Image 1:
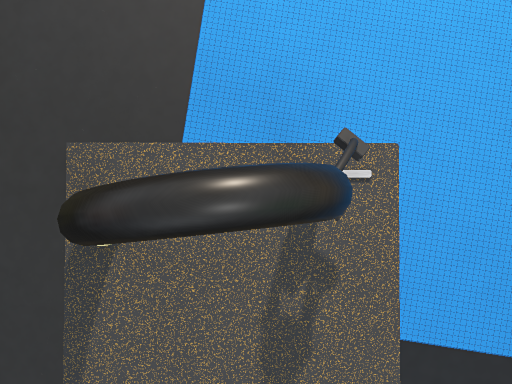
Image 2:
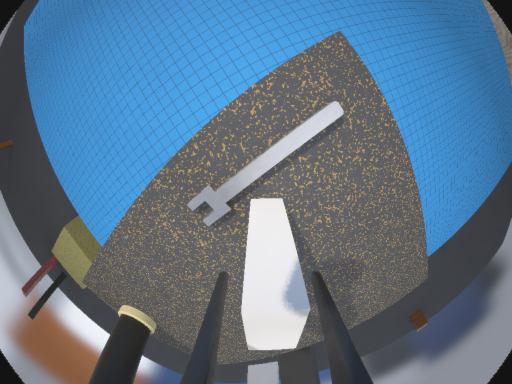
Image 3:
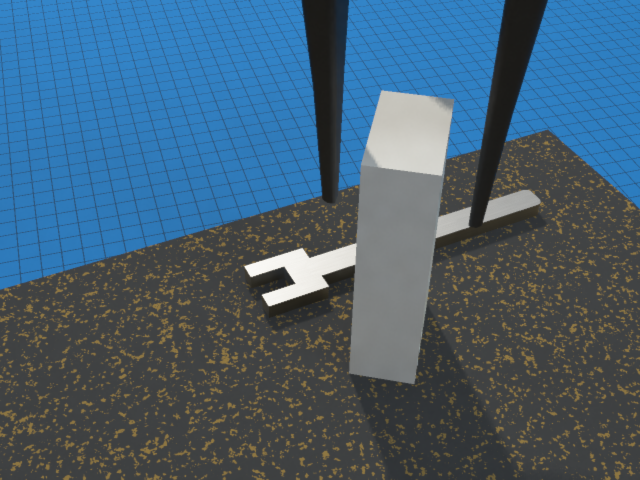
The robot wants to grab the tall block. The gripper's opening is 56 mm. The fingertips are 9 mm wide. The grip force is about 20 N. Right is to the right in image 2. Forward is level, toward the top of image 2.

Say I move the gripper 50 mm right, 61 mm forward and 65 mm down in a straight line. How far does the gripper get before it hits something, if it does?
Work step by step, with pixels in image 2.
Path of the gripper's tip: (270, 276) to (325, 162)
Height above the table: 76 mm to 10 mm
After 27 mm, a finger hits the tall block at (242, 299).
Answer: About 27 mm
